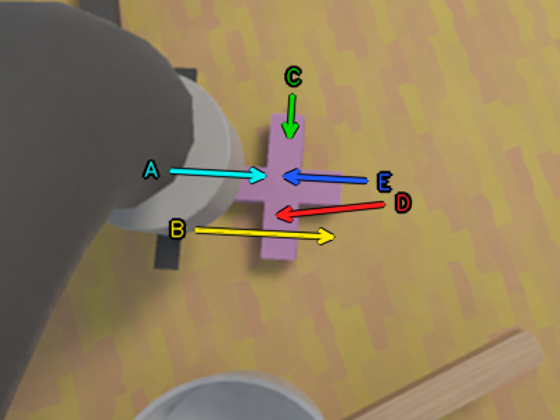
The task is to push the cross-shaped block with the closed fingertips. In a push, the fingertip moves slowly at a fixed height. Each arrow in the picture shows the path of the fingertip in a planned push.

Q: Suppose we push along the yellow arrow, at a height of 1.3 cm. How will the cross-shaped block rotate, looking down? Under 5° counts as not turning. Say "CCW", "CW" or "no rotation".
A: CCW
